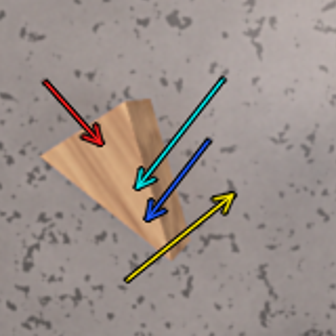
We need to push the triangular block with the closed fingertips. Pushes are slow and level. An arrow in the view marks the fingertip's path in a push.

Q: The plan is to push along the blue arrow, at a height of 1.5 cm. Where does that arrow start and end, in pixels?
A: From [208, 140] to [147, 218]

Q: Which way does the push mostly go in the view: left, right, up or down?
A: down

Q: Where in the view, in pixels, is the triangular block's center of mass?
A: [127, 168]

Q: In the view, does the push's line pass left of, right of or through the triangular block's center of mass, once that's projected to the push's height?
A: Right of it

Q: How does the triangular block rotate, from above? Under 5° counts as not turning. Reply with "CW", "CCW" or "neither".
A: CW
